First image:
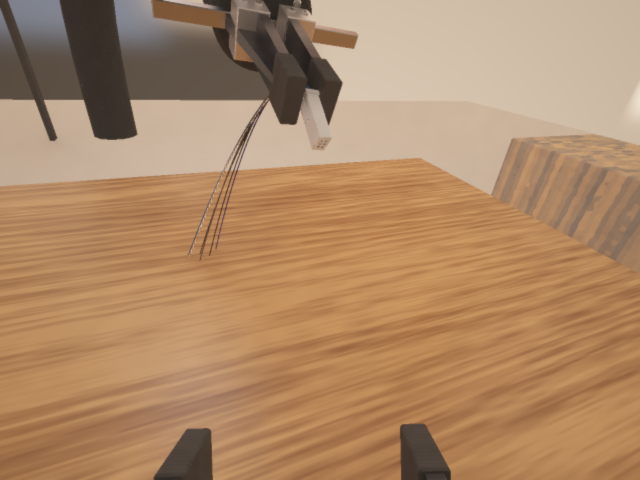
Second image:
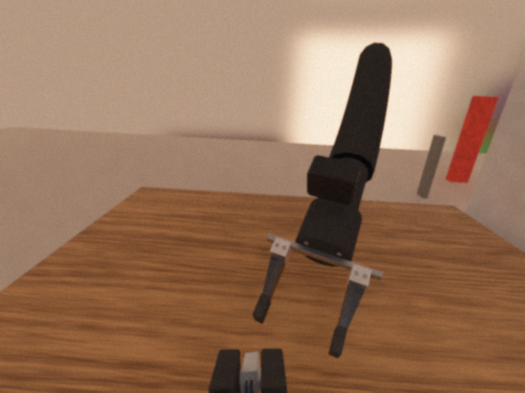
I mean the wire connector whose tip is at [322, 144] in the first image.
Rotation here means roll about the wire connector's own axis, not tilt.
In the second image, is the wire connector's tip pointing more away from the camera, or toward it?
away
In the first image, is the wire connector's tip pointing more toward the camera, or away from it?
toward
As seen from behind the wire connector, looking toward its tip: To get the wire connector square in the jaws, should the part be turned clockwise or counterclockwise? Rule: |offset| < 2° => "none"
clockwise
